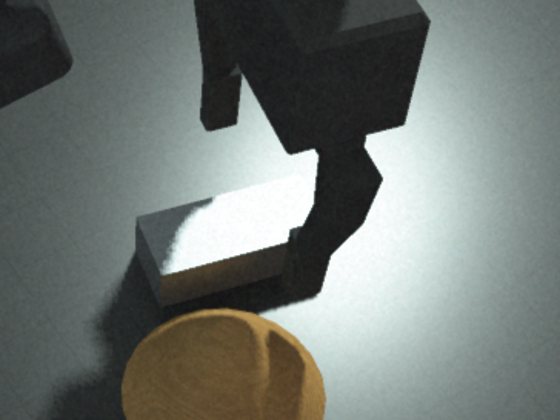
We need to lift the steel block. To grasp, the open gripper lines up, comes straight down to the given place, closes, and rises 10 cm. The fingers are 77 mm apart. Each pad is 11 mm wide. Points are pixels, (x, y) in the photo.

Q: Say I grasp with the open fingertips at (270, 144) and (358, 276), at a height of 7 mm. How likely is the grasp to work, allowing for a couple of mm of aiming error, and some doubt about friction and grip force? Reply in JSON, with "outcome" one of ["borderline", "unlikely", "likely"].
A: {"outcome": "borderline"}
